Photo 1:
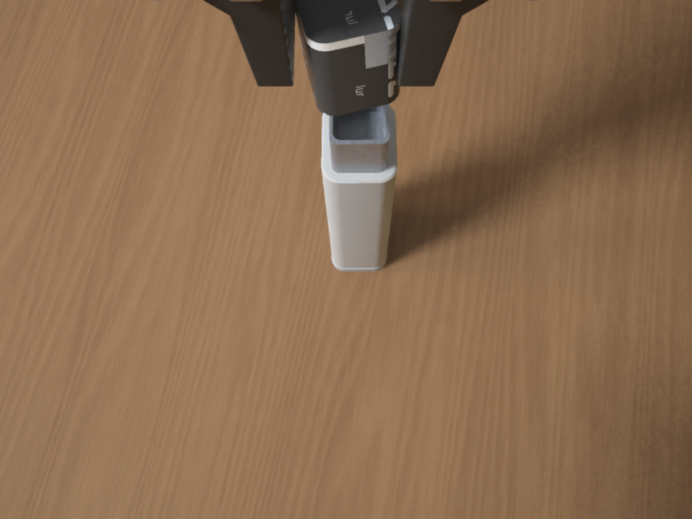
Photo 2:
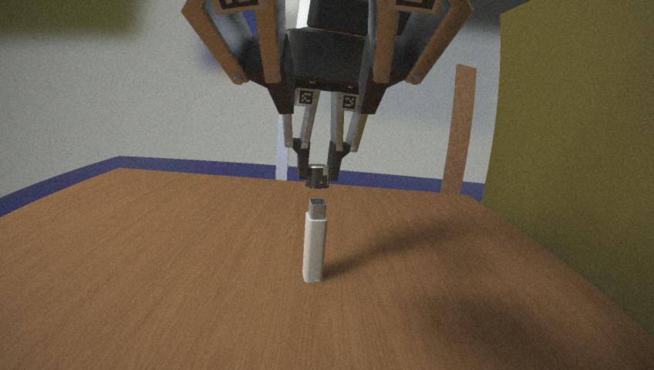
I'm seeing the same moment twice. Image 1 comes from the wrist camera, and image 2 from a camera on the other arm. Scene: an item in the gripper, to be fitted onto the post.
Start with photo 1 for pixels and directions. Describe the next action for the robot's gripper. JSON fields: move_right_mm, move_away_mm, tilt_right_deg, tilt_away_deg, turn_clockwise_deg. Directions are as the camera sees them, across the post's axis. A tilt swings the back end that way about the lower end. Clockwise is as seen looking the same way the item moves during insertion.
{"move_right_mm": 2.2, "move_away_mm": -0.1, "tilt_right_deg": 2, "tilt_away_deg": -6, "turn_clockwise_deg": 13}

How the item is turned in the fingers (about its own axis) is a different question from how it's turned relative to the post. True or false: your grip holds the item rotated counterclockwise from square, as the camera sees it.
True

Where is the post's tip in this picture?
(359, 109)

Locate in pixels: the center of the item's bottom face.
(350, 71)

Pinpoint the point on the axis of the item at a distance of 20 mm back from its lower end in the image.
(344, 4)

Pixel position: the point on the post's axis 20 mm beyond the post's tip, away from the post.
(359, 61)

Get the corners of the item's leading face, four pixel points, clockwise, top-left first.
(299, 42), (377, 25), (404, 101), (320, 120)

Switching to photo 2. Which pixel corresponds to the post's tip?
(317, 201)

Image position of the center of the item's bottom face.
(316, 186)

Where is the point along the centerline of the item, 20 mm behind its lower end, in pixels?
(317, 167)

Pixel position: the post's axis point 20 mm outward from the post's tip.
(319, 183)

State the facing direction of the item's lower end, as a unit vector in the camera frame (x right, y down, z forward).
[-0.02, 0.99, 0.17]

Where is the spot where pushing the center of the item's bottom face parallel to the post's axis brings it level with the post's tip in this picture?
(315, 201)

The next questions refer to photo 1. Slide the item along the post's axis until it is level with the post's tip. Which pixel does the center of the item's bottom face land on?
(350, 109)
